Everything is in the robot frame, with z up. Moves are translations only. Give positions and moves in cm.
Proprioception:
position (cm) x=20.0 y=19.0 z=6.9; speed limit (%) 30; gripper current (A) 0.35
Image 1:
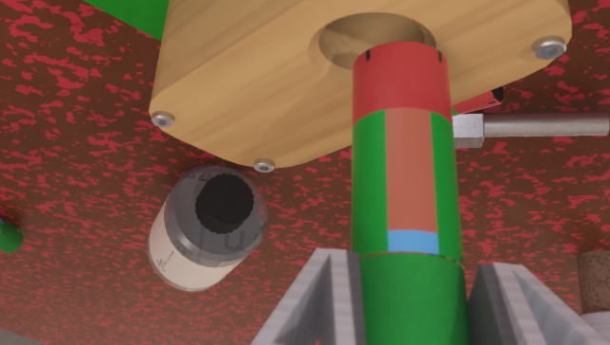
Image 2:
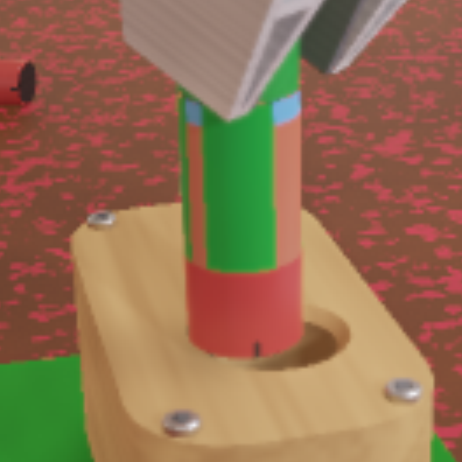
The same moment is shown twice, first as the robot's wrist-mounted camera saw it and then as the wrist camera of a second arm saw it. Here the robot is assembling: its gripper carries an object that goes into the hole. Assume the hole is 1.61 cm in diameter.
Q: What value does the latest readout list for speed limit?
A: 30%
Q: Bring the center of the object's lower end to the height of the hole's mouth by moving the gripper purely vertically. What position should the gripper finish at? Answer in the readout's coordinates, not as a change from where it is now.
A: x=20.0 y=19.0 z=6.7
